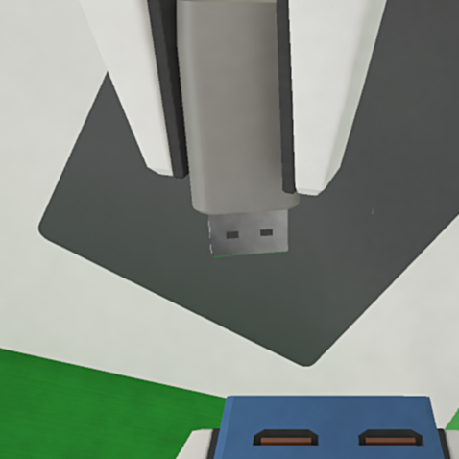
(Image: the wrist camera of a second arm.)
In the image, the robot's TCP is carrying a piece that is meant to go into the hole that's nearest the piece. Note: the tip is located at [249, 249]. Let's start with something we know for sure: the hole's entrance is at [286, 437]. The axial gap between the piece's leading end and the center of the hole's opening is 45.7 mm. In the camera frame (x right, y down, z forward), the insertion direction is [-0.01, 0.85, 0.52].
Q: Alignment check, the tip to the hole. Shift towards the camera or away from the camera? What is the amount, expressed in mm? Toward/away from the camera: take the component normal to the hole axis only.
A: 3.4 mm towards
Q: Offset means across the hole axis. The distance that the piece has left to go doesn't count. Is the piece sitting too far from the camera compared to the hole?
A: Yes
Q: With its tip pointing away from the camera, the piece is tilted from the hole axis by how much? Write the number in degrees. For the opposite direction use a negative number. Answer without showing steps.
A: -1
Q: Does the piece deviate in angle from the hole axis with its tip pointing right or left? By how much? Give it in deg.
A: 1° left
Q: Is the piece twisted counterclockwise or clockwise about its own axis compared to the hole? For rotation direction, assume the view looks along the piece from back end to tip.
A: counterclockwise
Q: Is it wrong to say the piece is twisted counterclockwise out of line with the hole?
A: No
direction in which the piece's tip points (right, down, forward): [-0.03, 0.86, 0.51]
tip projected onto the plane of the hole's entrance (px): [260, 428]
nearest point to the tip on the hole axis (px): [279, 256]
